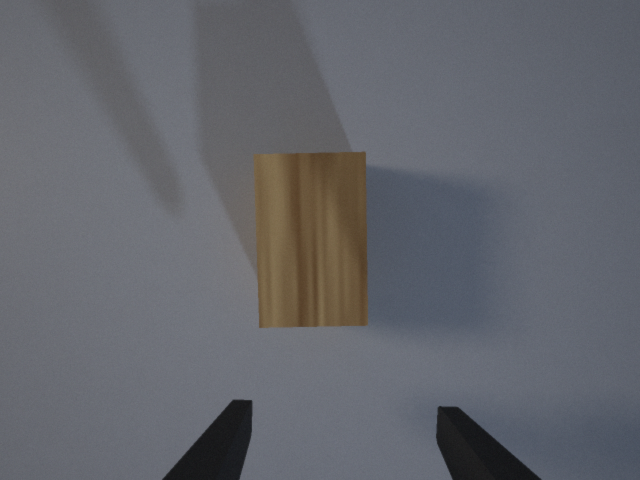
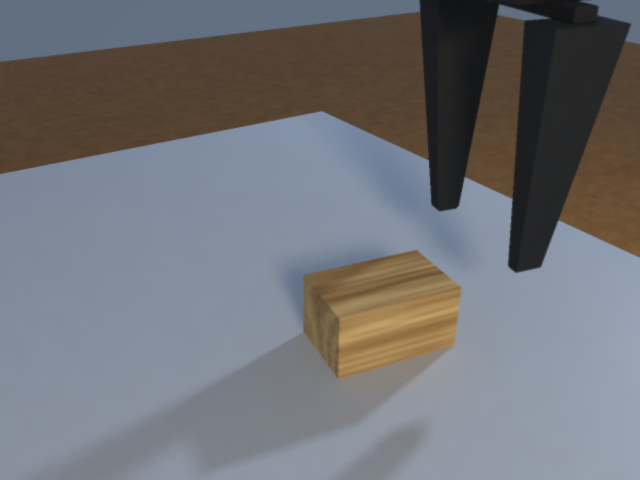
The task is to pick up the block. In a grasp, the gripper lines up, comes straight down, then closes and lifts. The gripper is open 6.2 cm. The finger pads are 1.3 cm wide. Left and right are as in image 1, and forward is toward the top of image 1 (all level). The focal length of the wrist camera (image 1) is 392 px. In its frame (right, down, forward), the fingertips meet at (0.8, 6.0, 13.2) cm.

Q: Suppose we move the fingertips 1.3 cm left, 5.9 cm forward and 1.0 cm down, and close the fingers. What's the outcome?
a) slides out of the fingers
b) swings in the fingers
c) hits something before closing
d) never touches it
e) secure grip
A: e
